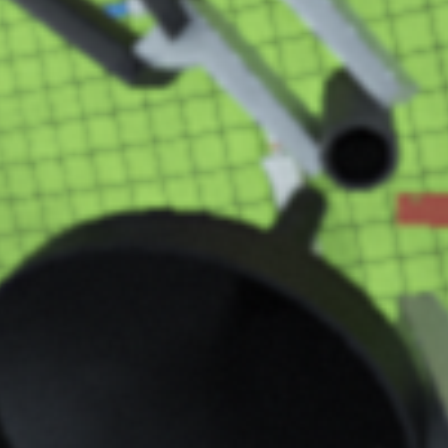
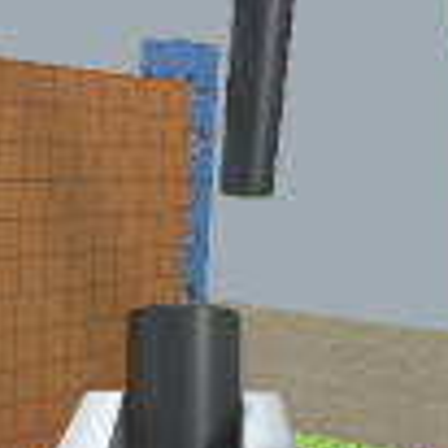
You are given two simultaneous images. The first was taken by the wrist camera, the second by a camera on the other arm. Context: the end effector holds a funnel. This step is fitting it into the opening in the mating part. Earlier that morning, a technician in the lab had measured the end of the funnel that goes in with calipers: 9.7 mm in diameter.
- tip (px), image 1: (308, 203)
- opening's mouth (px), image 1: (360, 156)
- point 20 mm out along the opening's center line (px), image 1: (362, 196)
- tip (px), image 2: (245, 194)
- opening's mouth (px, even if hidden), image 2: (183, 312)
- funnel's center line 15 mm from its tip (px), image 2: (255, 93)
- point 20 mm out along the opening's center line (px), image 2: (185, 180)
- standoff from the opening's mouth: 16.4 mm
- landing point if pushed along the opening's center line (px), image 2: (246, 306)
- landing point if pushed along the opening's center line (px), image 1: (310, 170)
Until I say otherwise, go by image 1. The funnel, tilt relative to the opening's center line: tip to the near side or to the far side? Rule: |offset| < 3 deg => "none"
none
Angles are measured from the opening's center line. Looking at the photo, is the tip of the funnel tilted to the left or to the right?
To the right.
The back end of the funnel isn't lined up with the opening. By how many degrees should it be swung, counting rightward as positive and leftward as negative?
+9.6°
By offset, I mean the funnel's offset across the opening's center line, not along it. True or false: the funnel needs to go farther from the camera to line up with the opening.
False
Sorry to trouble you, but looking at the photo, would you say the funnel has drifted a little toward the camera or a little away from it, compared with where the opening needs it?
away
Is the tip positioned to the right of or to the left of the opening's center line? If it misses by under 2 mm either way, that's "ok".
left
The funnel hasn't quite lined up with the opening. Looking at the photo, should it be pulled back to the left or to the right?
It should be pulled back to the right.
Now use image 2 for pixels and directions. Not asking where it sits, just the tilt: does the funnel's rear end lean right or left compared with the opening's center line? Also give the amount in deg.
right, 5.6 deg
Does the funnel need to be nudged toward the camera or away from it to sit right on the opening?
Away from it
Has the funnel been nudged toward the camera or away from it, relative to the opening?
Toward it
